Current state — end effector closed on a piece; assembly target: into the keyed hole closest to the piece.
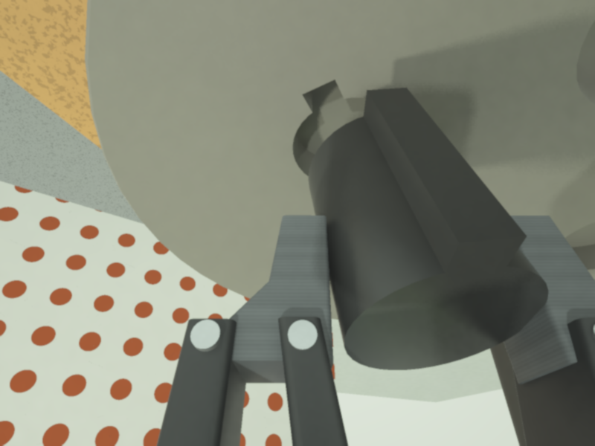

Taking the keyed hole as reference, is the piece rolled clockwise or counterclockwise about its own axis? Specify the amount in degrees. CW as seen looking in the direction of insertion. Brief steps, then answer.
Across its leading end, its midline runs from (308, 178) to (434, 167)
Matched to the keyed hole, that would run from (315, 200) to (435, 143)
So it's rolled about 27° clockwise
Final answer: 27° clockwise
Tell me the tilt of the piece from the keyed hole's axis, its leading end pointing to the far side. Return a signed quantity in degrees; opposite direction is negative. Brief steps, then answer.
If it were straight, the piece would be seen about 47° from end-on
It's seen about 41° from end-on
Its rear end leans 47 - 41 = 6° to the near side, so its leading end points to the far side
Final answer: +6
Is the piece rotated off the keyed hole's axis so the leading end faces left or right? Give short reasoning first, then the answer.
Leading end at (372, 173)
30 mm back along its center line: (410, 257)
If it were straight, that would be at (388, 270)
The difference has a component of 22.1 px right
At about 4.75 px/mm, that's 22.1 / 4.75 = 4.7 mm
Its rear end leans asin(4.7 / 30) = 9° that way, so its leading end points left
Final answer: left
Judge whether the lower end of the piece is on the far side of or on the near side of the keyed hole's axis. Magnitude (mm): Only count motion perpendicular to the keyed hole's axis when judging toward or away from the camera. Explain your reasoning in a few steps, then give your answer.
Leading end at (372, 173), keyed hole at (349, 148)
Gap along the axis ≈ 15.0 mm
Pushed straight in, it lands at (366, 137)
Its miss has a component of 8.2 px to the near side
Scale that way ≈ 2.49 px/mm
Offset = 8.2 / 2.49 = 3.3 mm
Final answer: 3.3 mm to the near side
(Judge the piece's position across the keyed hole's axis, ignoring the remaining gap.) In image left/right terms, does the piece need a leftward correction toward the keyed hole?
Yes
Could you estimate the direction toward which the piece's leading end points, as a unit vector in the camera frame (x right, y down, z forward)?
[-0.11, -0.70, 0.71]
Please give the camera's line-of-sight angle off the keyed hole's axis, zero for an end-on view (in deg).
42
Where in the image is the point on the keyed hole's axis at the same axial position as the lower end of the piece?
(354, 184)
